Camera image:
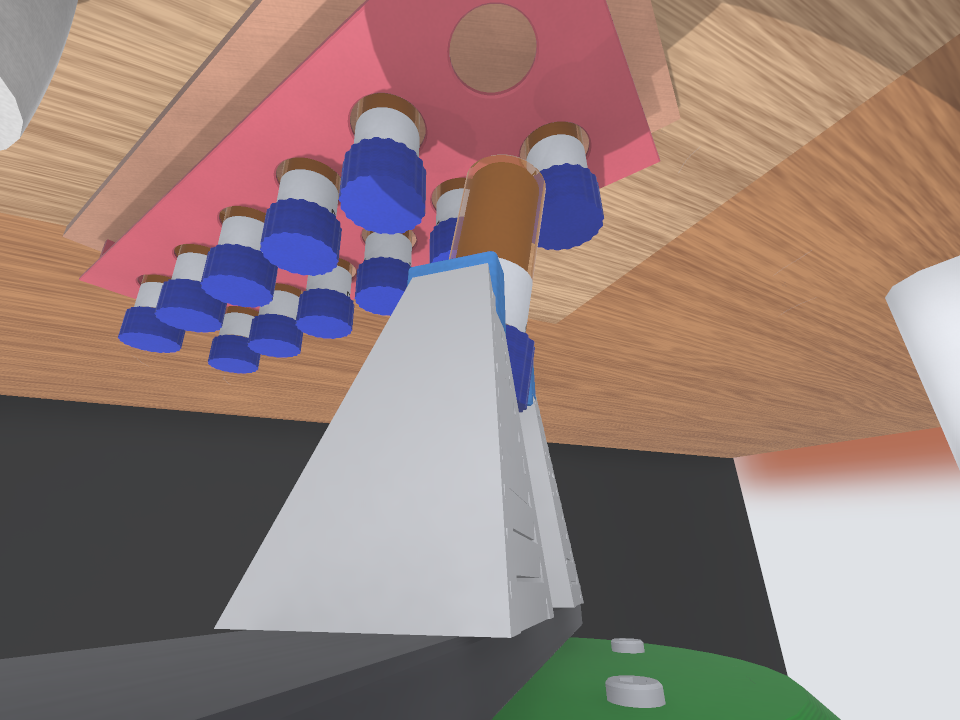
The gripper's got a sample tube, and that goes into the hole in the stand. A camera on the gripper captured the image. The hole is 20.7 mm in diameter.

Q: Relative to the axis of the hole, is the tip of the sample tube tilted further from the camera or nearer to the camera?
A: Nearer
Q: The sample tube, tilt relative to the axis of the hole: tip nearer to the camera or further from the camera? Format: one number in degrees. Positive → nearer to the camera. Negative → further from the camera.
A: 3
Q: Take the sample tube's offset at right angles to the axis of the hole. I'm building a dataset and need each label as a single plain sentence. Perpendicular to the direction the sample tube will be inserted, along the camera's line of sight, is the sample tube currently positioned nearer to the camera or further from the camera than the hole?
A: It is positioned further from the camera.
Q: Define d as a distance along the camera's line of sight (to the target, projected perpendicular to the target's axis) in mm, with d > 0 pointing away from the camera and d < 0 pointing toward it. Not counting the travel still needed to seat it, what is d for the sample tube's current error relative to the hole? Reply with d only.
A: 4.4
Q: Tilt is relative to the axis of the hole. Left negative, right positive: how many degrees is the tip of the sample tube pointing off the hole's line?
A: 12°
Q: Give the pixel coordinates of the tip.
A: x=506, y=182
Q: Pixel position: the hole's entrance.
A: x=493, y=55
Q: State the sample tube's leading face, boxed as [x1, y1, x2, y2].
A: [470, 154, 542, 206]
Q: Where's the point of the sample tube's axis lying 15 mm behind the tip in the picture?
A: x=495, y=241
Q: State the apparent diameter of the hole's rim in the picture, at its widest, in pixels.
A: 92 px
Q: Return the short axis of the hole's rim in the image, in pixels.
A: 86 px
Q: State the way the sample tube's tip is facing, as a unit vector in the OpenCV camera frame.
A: [0.16, -0.94, 0.30]
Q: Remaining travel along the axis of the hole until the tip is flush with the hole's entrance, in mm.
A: 34.8 mm
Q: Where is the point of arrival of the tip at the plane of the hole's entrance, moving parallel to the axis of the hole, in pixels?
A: x=498, y=73
